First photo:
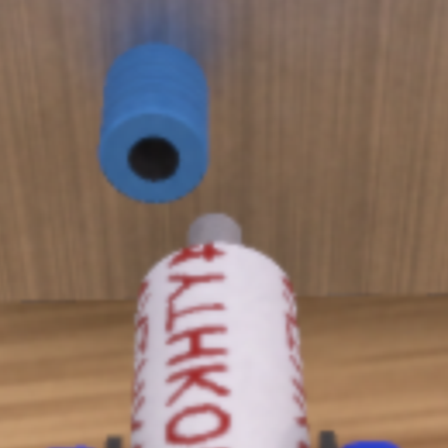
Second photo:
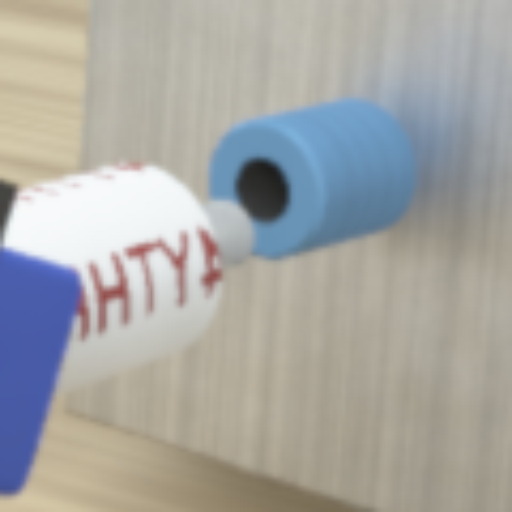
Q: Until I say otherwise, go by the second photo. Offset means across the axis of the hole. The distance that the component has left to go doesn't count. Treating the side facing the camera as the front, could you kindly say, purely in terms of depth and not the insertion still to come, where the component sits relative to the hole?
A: In front of it
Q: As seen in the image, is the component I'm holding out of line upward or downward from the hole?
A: downward
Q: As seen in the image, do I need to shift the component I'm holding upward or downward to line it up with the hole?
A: upward
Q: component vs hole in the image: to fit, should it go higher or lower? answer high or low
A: high
